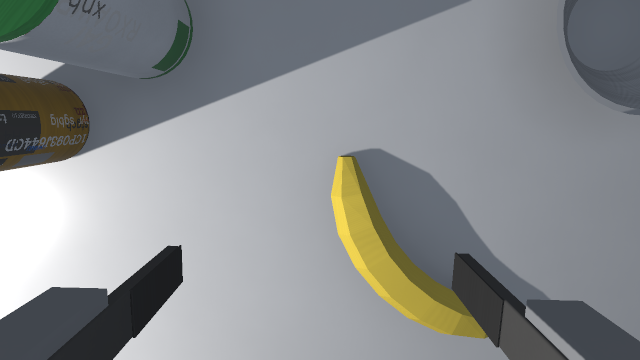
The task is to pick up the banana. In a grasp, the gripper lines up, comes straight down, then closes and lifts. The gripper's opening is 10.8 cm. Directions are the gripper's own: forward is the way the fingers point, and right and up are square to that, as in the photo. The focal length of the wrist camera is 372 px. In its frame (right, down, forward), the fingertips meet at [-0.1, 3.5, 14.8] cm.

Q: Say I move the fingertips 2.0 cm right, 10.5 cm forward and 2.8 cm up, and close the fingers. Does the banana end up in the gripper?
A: Yes
